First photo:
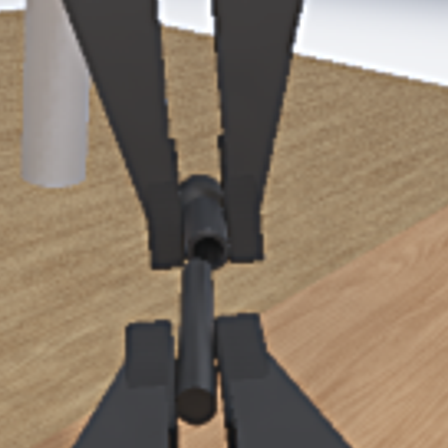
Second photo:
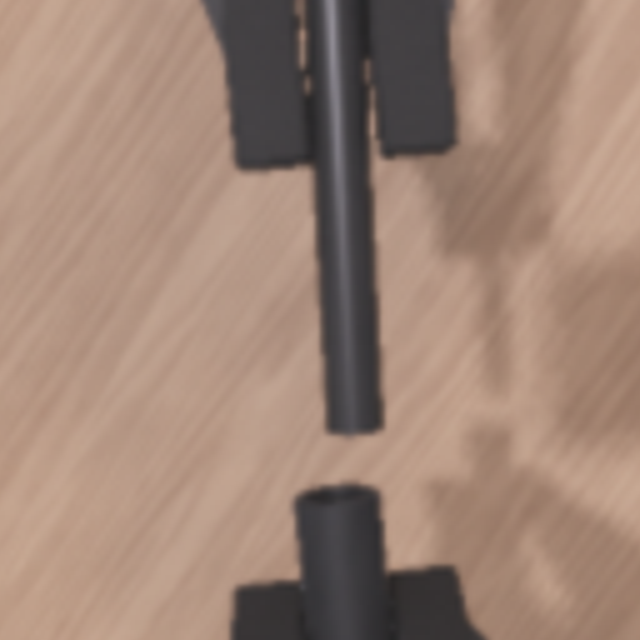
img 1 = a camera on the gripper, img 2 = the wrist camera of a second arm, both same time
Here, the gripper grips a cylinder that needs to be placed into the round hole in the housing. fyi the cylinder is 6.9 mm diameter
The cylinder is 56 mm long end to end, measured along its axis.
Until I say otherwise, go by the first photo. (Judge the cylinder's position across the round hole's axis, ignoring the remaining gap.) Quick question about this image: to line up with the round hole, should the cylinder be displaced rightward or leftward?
It should be displaced rightward.
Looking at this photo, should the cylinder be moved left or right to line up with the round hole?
It should be moved right.
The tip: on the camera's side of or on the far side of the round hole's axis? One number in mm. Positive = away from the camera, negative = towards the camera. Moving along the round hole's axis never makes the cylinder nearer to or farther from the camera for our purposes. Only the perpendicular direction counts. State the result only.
2.2
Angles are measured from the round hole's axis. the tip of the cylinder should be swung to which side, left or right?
left
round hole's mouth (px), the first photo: (207, 251)
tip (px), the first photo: (197, 273)
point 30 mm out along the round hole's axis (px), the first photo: (216, 306)
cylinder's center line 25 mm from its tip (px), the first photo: (196, 323)
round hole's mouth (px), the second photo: (336, 493)
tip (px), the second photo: (355, 430)
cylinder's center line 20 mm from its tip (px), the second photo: (346, 256)
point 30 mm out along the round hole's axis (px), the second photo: (310, 230)
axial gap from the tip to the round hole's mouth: 6.6 mm
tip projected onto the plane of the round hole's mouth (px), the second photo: (360, 486)
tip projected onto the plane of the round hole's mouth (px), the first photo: (196, 262)
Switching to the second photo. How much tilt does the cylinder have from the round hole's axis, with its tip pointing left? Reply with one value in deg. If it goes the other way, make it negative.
2
